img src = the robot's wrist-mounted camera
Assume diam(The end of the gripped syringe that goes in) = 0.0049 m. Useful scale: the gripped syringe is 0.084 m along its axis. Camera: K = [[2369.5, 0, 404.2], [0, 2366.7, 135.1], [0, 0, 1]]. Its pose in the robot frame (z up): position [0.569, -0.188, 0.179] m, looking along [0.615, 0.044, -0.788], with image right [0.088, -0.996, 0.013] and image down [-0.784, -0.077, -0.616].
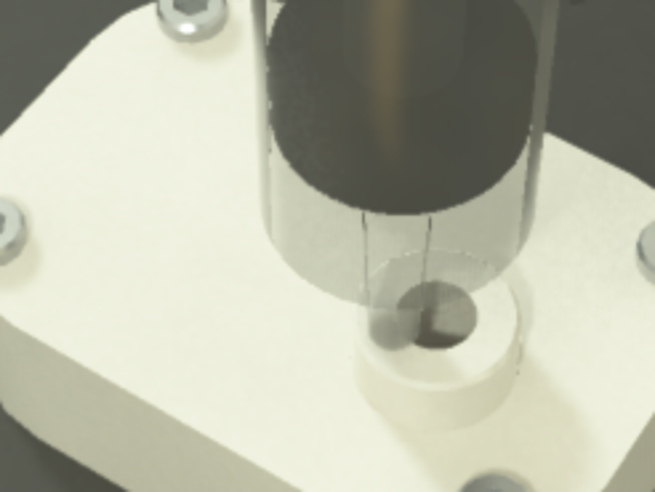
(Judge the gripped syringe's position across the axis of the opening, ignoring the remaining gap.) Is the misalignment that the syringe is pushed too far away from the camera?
No
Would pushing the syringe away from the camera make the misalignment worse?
No
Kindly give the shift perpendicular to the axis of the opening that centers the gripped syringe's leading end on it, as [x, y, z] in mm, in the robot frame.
[1.6, -3.1, 0.0]
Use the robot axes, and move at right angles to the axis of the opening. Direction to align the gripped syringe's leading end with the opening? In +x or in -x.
+x
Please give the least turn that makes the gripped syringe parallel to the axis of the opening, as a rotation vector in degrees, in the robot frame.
[-1, 0, 0]
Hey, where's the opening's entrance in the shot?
(436, 315)
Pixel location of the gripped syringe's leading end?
(393, 328)
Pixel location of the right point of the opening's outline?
(477, 316)
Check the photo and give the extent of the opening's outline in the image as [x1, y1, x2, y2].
[395, 281, 477, 349]
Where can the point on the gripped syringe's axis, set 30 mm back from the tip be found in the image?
(402, 71)
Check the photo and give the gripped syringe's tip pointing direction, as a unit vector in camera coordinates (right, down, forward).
[-0.02, 0.62, 0.79]
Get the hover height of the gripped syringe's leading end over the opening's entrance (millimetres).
0.2 mm
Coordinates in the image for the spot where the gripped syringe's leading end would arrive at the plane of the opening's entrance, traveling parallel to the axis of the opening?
(393, 329)
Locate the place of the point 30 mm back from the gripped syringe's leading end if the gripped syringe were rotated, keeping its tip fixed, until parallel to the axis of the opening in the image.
(397, 71)
